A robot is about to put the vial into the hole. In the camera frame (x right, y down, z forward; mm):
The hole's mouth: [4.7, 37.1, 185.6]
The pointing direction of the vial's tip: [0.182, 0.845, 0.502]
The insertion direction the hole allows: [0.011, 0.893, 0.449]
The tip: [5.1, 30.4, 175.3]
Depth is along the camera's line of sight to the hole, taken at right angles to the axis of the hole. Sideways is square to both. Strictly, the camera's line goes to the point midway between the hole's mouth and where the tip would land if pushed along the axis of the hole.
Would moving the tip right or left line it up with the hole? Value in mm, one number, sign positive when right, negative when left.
-1
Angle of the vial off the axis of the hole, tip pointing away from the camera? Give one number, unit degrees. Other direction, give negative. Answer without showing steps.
4
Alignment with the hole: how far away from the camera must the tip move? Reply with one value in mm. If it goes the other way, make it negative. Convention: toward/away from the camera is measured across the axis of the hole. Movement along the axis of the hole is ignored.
6
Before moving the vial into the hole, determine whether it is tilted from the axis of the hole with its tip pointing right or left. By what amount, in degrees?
right, 10 deg
